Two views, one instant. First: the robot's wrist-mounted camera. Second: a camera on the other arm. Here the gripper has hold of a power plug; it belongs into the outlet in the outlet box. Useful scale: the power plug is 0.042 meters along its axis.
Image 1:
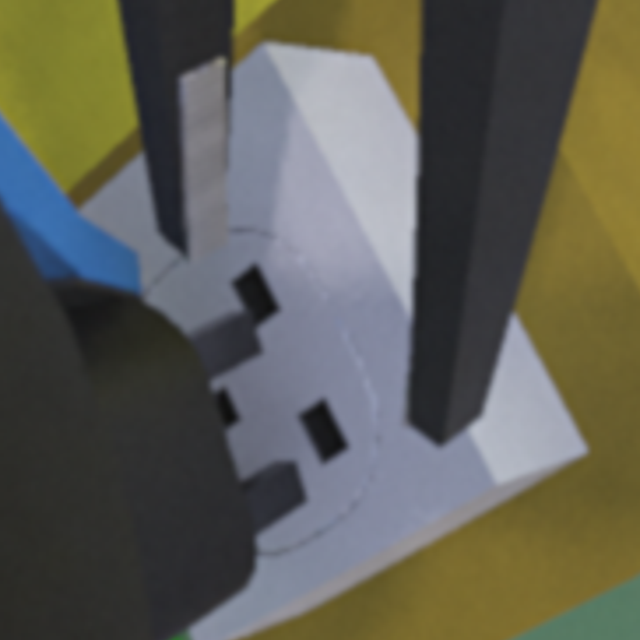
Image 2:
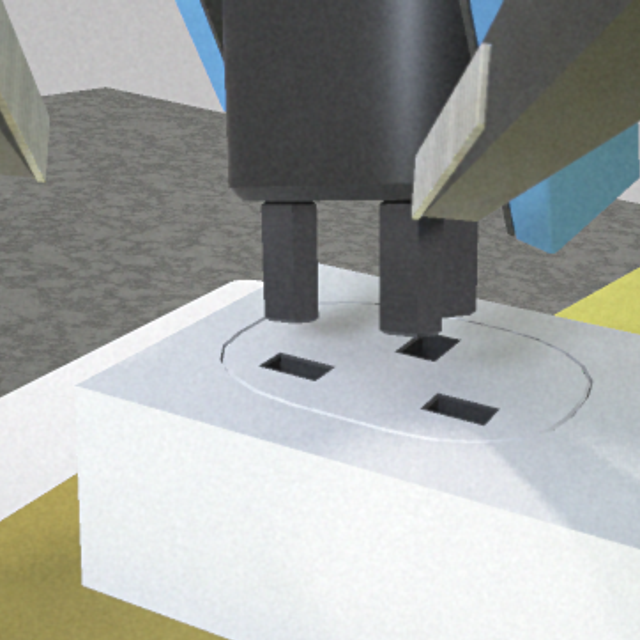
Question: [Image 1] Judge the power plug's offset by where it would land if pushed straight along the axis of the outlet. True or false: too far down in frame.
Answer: True
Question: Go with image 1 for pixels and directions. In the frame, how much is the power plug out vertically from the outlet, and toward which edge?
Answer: 1.6 mm, toward the bottom edge
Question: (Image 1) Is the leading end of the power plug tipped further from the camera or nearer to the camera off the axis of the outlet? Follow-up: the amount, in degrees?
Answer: Nearer, 6°
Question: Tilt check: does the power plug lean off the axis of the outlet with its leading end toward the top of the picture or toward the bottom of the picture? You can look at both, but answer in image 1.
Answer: Up
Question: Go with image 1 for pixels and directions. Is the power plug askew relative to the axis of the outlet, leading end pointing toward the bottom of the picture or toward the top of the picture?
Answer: Up
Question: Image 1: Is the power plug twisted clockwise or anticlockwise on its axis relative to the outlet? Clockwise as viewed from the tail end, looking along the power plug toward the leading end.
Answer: Clockwise
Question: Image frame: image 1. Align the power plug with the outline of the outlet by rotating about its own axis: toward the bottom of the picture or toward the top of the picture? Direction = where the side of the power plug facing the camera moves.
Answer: Up
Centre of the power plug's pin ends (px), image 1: (223, 409)
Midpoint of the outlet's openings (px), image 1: (244, 394)
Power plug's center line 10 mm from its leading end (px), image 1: (176, 435)
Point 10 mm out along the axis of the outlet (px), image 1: (200, 402)
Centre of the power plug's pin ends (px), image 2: (403, 321)
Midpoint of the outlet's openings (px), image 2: (406, 363)
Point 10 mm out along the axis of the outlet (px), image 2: (415, 288)
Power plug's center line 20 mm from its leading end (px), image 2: (403, 156)
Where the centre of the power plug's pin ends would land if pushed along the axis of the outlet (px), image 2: (399, 358)
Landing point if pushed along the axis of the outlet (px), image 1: (245, 405)
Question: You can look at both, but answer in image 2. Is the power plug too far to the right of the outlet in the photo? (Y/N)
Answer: N
